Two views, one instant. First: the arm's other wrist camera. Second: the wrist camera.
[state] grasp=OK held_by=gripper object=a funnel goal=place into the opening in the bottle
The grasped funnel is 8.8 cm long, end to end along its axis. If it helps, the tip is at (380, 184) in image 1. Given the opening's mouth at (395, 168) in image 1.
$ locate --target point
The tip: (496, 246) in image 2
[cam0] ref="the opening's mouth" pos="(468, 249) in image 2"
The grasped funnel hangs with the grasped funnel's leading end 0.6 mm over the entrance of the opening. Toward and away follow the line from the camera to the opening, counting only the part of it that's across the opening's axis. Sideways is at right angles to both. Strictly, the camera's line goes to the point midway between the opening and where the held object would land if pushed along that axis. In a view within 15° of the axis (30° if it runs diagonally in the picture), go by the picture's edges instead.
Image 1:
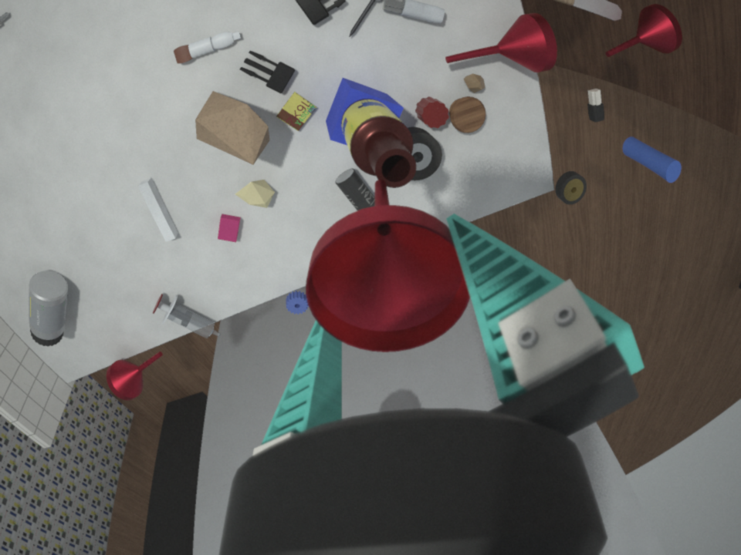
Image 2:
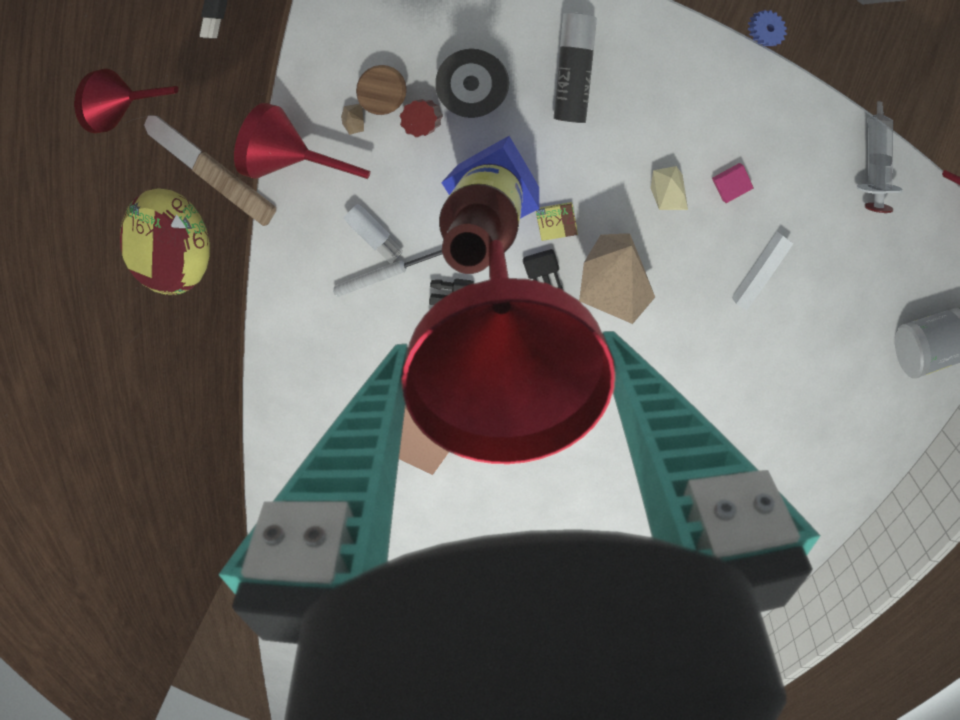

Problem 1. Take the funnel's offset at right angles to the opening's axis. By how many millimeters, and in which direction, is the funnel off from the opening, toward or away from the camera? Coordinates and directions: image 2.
5 mm toward the camera
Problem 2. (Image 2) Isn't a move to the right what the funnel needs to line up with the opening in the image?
No
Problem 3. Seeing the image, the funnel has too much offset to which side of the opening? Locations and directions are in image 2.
The right
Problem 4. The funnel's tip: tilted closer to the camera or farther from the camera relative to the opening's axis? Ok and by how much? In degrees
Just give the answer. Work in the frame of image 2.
2.7 degrees closer
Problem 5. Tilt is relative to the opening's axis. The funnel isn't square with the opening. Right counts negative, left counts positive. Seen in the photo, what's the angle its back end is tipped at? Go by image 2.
-8.0°
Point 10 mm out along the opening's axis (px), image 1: (400, 175)
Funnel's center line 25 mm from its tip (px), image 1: (382, 206)
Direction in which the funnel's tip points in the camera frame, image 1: [-0.01, -0.59, 0.81]
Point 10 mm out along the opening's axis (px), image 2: (464, 258)
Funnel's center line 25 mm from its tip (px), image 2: (498, 275)
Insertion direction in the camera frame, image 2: [0.11, -0.52, 0.85]
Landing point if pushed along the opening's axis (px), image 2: (496, 246)
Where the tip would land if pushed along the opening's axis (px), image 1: (380, 184)
